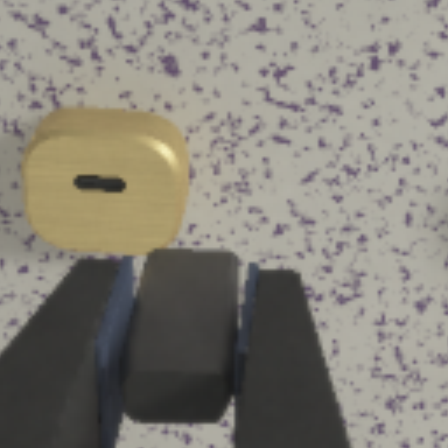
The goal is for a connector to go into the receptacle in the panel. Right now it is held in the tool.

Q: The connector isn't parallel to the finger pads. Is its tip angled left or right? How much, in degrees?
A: left, 4°
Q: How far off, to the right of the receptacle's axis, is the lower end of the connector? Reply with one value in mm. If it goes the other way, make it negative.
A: 16.9
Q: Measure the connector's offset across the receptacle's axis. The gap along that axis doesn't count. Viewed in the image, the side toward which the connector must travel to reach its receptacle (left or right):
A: Left
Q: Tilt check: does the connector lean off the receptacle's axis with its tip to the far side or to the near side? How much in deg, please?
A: far side, 14°
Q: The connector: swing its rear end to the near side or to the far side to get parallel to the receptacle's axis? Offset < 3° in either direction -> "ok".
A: far side
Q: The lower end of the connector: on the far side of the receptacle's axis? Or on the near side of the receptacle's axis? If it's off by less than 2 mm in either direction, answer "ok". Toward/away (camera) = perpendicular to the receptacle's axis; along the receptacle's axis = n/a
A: near side
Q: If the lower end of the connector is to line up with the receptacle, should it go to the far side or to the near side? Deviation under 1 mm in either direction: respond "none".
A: far side
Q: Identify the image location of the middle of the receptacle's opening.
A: [99, 183]
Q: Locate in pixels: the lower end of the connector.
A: [195, 255]
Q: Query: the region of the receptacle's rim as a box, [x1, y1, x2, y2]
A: [73, 174, 125, 192]
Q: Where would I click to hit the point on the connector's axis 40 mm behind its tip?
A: [177, 379]
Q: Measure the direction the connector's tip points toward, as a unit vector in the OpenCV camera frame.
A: [-0.07, -0.29, 0.95]
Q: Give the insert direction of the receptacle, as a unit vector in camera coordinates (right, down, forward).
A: [0.02, -0.50, 0.87]
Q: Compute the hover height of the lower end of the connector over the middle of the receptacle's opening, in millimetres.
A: 34.3 mm
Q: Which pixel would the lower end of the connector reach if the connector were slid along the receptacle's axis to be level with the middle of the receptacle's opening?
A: [220, 144]
